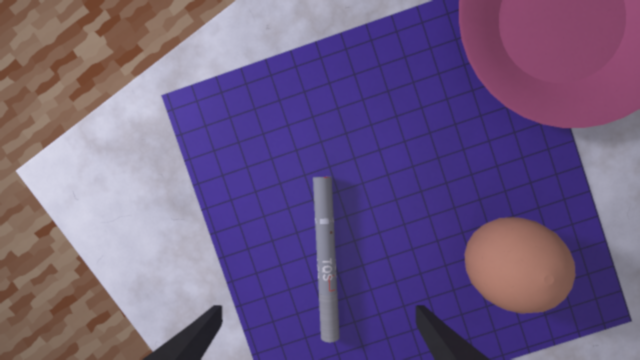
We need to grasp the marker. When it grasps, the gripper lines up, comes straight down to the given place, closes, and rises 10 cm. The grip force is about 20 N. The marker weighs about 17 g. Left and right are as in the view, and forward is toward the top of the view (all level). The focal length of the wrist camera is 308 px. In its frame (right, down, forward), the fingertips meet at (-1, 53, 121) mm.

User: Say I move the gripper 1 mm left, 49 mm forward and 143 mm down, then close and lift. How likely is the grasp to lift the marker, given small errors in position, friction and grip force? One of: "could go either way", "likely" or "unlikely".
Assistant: could go either way

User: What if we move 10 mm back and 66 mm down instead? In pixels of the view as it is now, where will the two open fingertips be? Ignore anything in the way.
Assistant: (258, 279) and (383, 279)
